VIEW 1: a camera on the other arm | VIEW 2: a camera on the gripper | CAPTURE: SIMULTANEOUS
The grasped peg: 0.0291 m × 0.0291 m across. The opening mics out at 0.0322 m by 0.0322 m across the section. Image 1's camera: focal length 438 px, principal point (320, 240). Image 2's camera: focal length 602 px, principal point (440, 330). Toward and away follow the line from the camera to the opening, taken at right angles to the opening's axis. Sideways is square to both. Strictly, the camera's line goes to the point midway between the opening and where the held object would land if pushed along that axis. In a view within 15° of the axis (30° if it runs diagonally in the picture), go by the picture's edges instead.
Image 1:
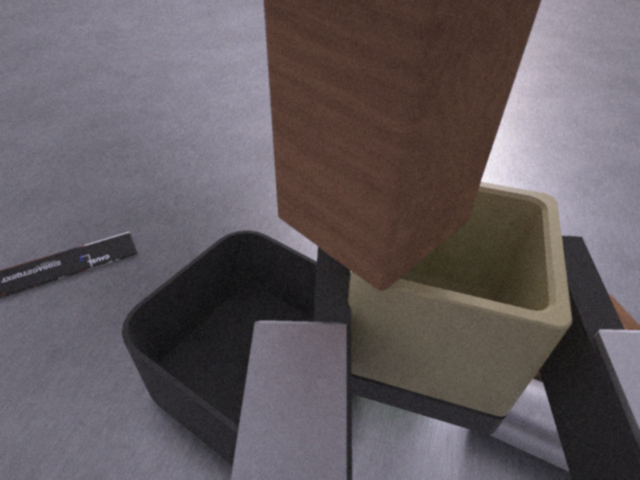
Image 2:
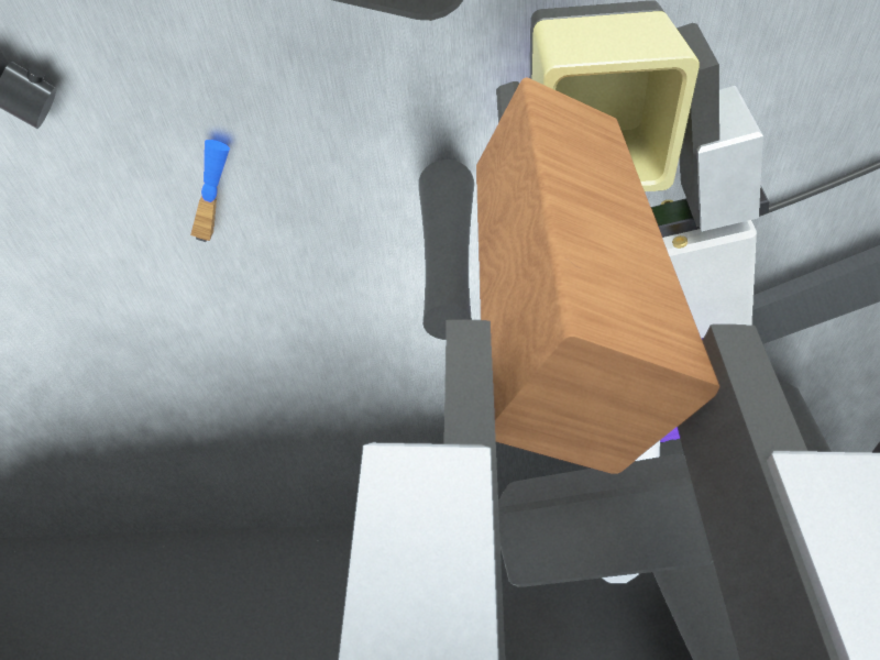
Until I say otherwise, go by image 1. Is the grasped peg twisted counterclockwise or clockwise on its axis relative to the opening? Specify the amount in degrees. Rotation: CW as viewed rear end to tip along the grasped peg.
28.1° clockwise
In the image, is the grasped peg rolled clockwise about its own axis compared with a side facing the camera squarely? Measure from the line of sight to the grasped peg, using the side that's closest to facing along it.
Yes
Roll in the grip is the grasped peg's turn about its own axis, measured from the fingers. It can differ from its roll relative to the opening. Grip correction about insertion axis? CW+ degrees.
-23.1°
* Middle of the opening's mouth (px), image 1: (463, 231)
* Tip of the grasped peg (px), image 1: (373, 216)
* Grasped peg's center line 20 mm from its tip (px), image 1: (384, 131)
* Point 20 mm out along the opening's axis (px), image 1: (491, 146)
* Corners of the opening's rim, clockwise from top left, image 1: (399, 173), (542, 200), (552, 311), (369, 268)
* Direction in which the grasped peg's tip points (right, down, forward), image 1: [-0.02, 0.72, 0.69]
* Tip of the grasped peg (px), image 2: (544, 145)
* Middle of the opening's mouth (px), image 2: (613, 133)
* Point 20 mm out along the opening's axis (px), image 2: (627, 172)
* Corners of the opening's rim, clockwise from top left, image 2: (556, 78), (685, 69), (662, 181), (550, 188)
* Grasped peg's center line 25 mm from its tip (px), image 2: (553, 195)
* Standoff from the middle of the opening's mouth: 0.4 mm
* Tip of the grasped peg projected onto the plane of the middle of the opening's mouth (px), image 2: (544, 144)
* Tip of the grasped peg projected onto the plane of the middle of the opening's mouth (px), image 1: (372, 218)
